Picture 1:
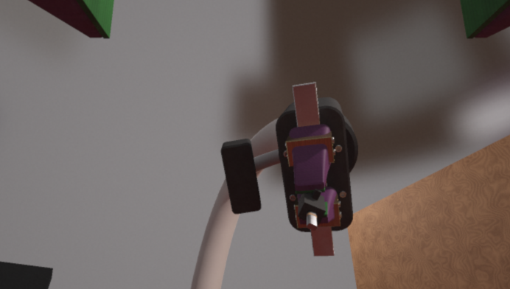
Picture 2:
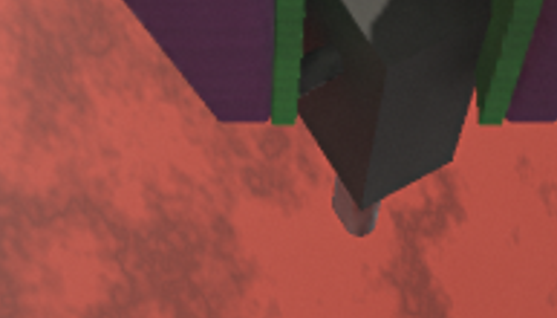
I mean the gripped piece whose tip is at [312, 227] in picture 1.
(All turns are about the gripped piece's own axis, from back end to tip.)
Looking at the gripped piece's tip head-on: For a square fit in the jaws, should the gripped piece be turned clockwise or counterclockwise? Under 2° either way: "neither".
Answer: Counterclockwise
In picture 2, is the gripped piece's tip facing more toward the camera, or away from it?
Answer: Away
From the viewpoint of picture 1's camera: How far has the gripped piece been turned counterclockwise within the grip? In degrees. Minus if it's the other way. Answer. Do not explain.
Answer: -30
